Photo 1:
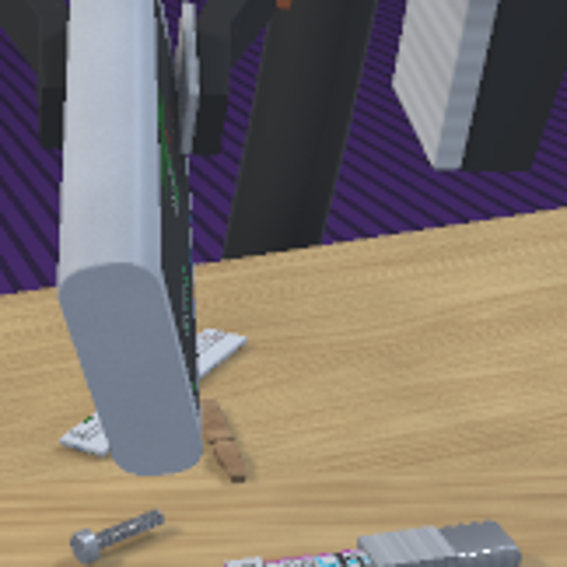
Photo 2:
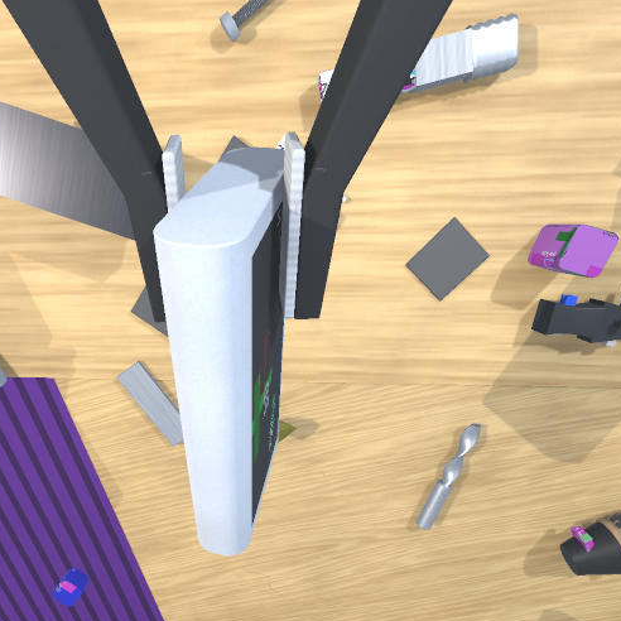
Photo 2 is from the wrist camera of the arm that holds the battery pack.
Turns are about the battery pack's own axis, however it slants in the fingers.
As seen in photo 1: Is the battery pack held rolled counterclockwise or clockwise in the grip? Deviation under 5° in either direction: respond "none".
counterclockwise

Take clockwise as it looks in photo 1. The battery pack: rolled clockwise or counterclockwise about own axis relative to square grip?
counterclockwise

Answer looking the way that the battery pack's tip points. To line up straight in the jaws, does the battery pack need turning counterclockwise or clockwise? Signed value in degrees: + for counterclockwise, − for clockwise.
+16

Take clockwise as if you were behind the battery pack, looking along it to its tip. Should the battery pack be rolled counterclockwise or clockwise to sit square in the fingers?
counterclockwise

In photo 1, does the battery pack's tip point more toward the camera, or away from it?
toward
